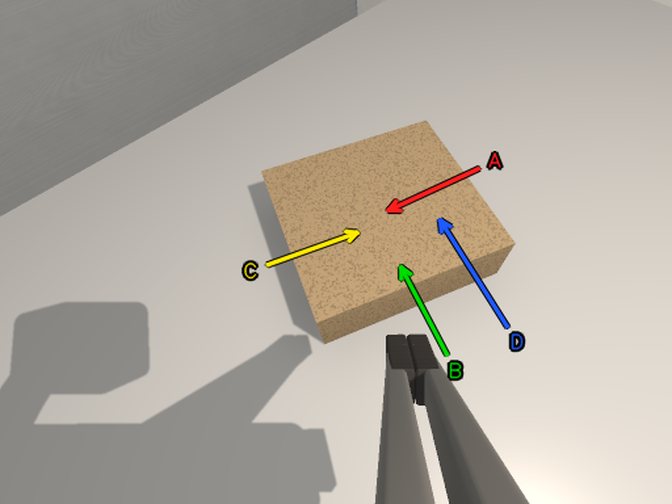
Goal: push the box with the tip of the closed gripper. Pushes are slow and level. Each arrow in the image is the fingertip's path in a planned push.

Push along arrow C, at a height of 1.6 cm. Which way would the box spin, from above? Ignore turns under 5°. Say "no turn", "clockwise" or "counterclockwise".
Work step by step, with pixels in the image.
The push goes from [267, 264] to [357, 232].
In the image, it goes mostly right.
The center of mass is at [379, 222].
The push's line passes through the center of mass.
Pushing right, through the center of mass, slides it with almost no turn.
Answer: no turn
